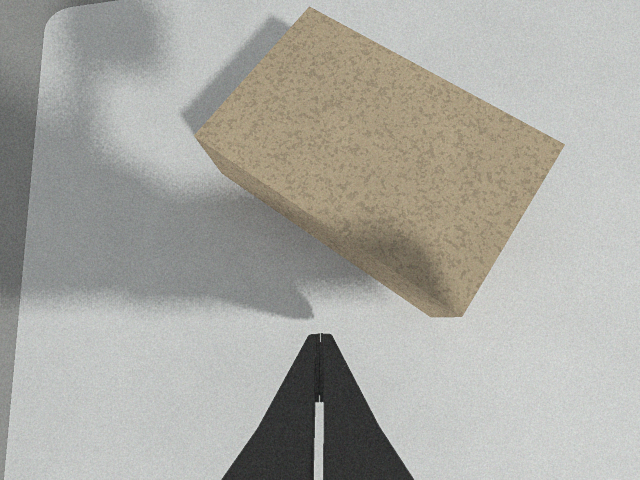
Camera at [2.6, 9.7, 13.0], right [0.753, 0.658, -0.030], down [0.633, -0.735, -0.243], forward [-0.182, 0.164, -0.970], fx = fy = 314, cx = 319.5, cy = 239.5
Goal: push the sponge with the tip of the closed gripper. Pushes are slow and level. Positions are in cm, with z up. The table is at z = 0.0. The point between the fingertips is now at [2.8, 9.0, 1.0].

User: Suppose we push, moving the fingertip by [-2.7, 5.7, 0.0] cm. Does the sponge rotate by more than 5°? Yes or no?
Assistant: No

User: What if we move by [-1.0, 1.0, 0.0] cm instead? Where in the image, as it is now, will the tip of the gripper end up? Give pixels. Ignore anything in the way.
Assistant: [318, 298]
